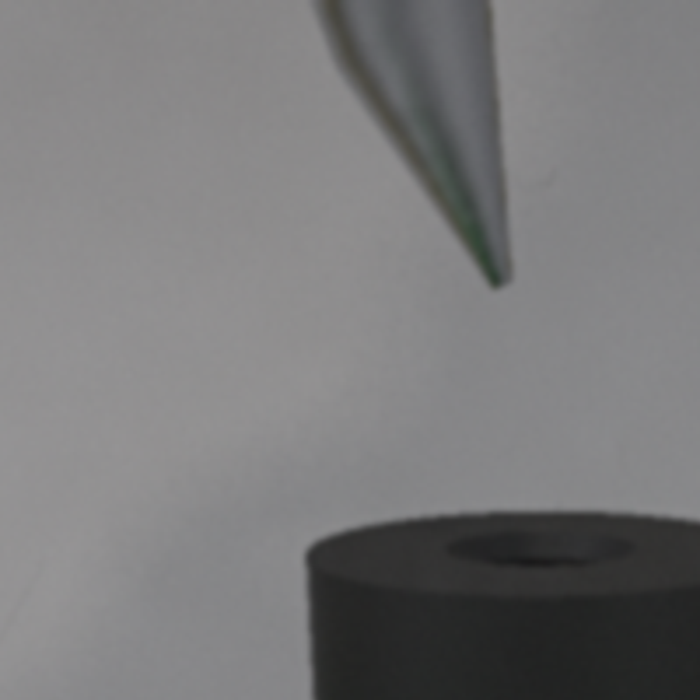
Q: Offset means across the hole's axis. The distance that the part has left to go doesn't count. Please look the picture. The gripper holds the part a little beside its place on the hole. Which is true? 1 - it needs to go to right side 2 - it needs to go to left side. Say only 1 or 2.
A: 1
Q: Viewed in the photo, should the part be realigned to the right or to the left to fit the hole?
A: Right
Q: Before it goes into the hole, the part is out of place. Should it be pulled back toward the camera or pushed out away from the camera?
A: Pushed out
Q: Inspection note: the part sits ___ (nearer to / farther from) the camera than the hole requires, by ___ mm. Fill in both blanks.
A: Nearer to, 7 mm
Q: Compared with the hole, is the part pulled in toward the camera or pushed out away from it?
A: Pulled in
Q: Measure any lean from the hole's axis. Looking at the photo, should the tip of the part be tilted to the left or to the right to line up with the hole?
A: To the left.
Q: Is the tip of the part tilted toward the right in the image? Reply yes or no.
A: yes
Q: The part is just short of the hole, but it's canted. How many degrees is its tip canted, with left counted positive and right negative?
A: -19.8°
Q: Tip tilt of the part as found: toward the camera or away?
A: As found, the tip is tilted 6.6° away from the camera.
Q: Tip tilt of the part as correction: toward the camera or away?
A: As correction, the tip should be tilted 6.6° toward the camera.
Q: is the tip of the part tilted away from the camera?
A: yes
